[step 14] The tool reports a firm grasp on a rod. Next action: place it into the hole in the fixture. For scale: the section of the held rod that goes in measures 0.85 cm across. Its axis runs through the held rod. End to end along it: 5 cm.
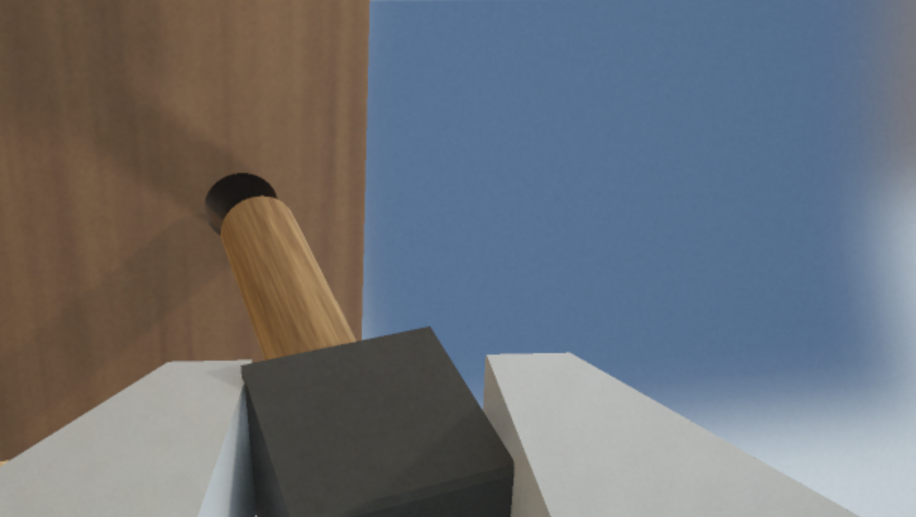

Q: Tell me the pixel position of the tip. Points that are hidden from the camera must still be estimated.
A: [256, 226]

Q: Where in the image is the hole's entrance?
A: [241, 207]

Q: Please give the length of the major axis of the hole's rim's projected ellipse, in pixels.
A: 75 px

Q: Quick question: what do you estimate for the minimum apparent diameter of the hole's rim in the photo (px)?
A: 68 px

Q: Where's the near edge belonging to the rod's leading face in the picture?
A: [252, 200]

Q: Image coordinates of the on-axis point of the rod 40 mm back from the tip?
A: [363, 473]

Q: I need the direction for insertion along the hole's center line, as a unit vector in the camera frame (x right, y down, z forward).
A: [-0.19, -0.39, 0.90]

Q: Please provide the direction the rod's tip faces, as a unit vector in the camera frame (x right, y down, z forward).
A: [-0.31, -0.47, 0.83]

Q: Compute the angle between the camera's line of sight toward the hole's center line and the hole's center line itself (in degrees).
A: 24°

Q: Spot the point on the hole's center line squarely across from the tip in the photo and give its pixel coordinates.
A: [244, 223]

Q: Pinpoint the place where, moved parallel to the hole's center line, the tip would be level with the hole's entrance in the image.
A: [253, 210]

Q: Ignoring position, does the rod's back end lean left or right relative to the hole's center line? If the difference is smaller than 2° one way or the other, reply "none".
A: Right

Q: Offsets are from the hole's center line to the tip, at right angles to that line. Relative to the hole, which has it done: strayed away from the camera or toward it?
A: away

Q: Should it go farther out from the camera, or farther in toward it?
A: Farther in toward the camera, 0.7 mm.

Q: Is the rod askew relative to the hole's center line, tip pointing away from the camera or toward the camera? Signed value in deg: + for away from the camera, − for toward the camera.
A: -7

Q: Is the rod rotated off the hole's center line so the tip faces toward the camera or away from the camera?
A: Toward
